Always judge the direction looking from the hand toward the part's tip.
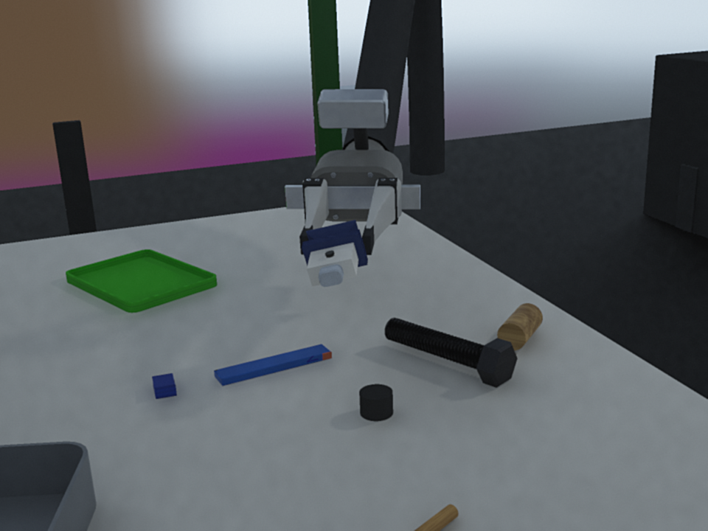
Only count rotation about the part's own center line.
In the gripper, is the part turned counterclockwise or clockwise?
clockwise
